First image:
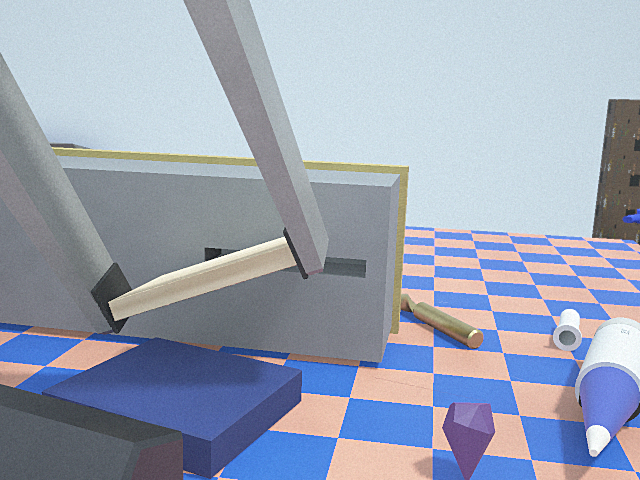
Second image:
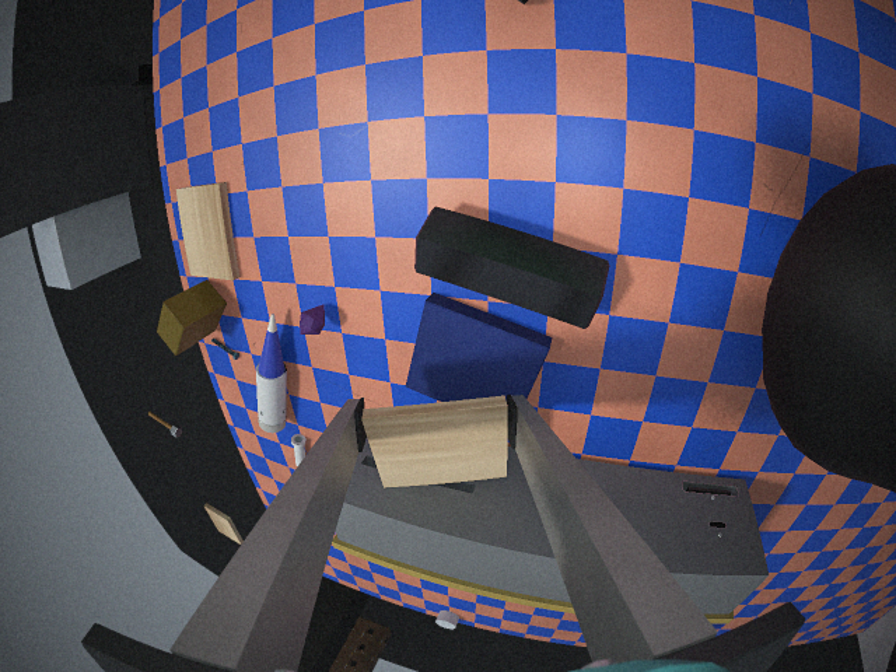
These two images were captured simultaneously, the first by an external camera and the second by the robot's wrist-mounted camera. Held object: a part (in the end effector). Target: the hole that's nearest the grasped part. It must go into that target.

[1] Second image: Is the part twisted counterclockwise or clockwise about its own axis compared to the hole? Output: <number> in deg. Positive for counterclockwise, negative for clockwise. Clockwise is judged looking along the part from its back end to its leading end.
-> 21
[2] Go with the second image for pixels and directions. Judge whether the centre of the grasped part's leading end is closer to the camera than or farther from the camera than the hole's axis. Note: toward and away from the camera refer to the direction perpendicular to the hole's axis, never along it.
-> Closer
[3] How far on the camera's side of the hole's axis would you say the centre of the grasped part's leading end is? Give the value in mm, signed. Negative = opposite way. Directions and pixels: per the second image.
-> 6.0
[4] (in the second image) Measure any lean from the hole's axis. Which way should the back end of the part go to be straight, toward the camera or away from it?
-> Away from the camera, by 3°.
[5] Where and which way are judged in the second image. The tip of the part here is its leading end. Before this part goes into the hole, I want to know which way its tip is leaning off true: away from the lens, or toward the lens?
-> Away from the lens
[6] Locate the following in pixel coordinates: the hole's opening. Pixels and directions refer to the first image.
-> (283, 262)
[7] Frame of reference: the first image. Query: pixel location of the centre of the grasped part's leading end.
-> (240, 259)
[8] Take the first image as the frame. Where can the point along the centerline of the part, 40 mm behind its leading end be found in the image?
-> (206, 280)
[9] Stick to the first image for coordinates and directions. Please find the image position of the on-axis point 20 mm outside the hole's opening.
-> (267, 277)
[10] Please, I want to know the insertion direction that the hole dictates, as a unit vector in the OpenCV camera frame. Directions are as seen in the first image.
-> [0.19, -0.20, 0.96]
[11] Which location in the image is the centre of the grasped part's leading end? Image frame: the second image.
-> (444, 478)
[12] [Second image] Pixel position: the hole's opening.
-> (416, 474)
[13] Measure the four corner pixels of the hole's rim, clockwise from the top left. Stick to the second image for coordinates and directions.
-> (366, 455), (476, 484), (472, 493), (360, 463)
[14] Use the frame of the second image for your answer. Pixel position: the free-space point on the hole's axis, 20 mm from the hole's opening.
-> (414, 444)
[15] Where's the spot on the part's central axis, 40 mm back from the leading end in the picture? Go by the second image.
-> (434, 415)
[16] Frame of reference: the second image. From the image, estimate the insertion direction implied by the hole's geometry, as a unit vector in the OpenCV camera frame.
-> [0.00, 0.89, 0.46]
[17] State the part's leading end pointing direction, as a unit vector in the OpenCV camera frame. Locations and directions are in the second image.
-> [0.09, 0.86, 0.51]
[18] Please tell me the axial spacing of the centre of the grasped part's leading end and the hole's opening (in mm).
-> 2.9 mm
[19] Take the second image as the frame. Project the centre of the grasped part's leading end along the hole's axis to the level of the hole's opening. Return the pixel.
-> (444, 482)
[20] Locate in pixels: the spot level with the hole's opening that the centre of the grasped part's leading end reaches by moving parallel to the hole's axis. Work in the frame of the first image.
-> (243, 257)
